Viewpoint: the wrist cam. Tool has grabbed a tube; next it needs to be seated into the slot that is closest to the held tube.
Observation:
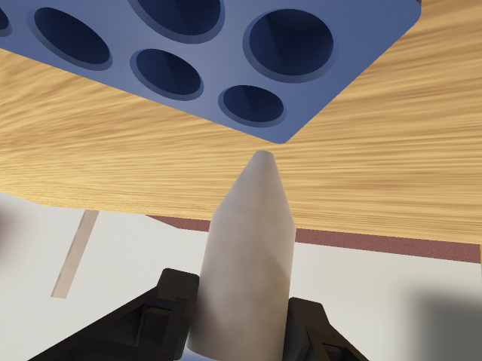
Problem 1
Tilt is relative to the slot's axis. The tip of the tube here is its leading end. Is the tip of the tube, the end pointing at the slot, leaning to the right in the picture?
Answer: No

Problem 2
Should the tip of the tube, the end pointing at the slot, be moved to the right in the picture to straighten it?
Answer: Yes

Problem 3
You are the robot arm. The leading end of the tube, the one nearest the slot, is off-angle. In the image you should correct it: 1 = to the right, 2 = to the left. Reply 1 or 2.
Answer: 1

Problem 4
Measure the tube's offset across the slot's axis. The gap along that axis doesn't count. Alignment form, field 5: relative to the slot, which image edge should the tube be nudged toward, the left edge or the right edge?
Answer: Right edge

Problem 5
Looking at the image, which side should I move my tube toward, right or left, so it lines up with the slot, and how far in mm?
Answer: Right, 1 mm

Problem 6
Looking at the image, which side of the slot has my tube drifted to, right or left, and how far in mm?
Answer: Left, 1 mm

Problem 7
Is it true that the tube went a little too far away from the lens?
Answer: Yes
